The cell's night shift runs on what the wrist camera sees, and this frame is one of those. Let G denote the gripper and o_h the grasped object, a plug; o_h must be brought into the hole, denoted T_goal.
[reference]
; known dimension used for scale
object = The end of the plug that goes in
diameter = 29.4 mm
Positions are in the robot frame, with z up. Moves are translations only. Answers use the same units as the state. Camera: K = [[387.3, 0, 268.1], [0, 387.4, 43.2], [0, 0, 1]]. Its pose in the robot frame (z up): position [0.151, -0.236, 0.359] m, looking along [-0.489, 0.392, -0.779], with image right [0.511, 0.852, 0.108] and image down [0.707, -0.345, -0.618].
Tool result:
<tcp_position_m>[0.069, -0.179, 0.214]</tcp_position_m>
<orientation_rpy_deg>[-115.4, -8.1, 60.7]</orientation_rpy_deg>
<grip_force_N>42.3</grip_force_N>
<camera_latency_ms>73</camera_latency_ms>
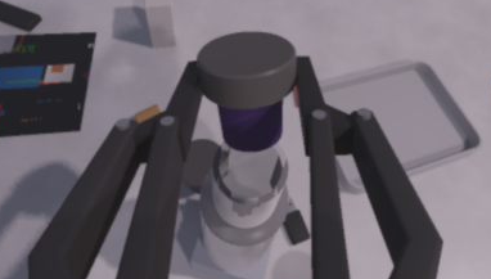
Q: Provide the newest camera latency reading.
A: 73 ms
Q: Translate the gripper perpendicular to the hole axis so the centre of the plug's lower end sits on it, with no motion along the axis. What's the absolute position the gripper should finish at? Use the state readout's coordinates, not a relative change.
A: [0.077, -0.183, 0.214]
